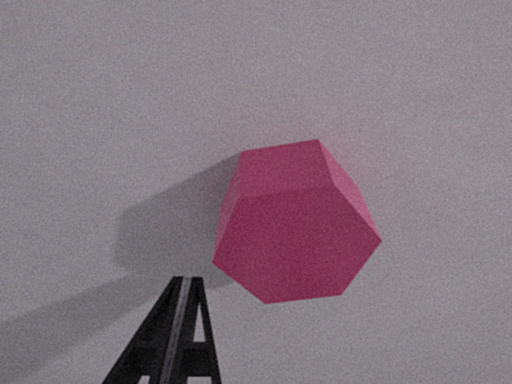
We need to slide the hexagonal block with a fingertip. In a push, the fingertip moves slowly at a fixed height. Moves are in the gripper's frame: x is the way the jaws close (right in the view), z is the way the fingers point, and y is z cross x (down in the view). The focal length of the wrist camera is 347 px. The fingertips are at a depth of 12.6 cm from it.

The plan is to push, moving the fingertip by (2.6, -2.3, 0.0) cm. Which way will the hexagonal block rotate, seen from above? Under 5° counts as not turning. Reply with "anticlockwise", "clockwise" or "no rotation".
no rotation

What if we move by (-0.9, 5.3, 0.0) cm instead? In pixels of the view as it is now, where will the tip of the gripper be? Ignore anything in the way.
(178, 366)
